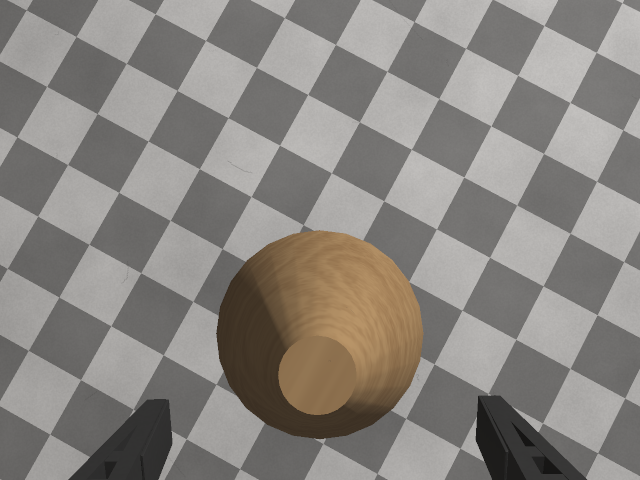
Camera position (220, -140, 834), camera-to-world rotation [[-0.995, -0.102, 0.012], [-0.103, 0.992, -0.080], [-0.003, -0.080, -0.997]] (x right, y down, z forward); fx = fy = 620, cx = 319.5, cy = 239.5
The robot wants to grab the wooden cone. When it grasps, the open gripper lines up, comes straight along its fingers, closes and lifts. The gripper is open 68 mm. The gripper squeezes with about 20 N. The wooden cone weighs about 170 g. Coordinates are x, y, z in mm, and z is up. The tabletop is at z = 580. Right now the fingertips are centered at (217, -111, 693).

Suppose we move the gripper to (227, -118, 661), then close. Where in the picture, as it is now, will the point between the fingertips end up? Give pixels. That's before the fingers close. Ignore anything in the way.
(288, 365)

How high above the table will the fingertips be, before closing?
81 mm

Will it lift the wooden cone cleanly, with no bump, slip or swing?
Yes.

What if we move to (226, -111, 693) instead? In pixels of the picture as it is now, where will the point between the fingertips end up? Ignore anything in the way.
(281, 415)

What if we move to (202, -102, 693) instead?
(384, 469)

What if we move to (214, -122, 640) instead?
(334, 351)

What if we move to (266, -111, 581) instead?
(202, 348)

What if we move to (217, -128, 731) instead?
(334, 365)

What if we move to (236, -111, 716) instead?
(220, 434)

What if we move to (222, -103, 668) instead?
(301, 428)
